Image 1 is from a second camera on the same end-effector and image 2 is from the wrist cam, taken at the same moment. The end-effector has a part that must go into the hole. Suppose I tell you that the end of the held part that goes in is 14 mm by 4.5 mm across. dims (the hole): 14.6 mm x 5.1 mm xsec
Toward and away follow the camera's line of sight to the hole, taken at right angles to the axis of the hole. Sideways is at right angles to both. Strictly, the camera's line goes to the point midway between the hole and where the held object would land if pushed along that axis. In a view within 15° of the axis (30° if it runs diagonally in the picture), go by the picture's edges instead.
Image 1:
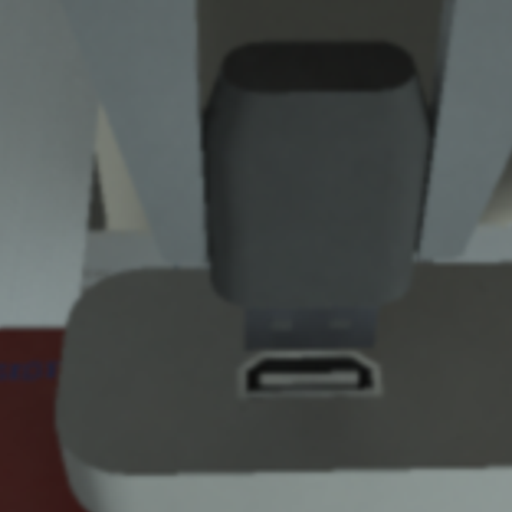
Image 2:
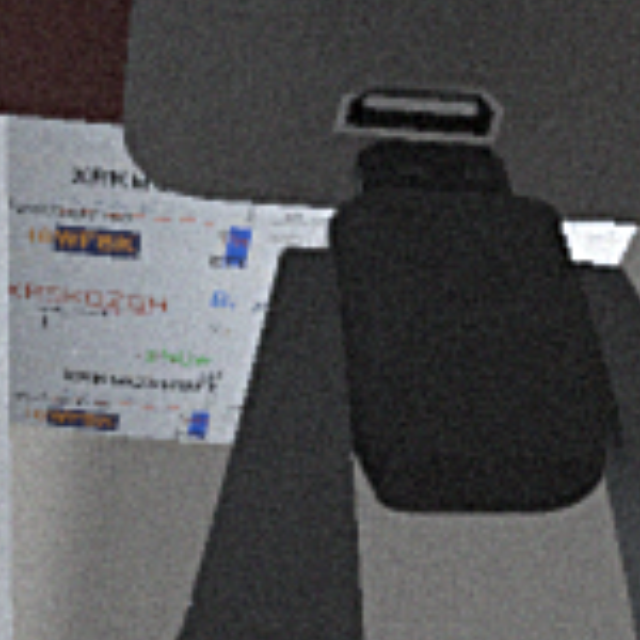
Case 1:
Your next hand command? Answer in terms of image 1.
It's lined up and straight, so guide it straight in.
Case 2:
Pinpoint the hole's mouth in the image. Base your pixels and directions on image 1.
(309, 373)
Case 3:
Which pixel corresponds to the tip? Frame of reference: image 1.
(308, 335)
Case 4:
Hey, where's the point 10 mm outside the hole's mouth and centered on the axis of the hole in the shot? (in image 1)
(311, 314)
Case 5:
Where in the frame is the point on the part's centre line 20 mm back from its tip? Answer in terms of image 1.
(313, 196)
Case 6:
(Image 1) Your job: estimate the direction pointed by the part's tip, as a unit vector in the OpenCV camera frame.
[0.00, 0.64, 0.77]
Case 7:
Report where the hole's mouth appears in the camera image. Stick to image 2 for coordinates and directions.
(422, 110)
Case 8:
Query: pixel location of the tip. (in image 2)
(430, 158)
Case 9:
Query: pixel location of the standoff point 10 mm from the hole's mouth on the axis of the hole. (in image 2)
(438, 182)
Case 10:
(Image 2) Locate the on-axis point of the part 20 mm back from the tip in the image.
(464, 327)
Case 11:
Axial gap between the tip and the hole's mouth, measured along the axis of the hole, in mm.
6.8 mm
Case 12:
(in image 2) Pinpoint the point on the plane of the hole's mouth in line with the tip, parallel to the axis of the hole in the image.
(419, 111)
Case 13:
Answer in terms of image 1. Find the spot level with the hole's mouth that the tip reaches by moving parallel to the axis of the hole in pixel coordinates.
(307, 374)
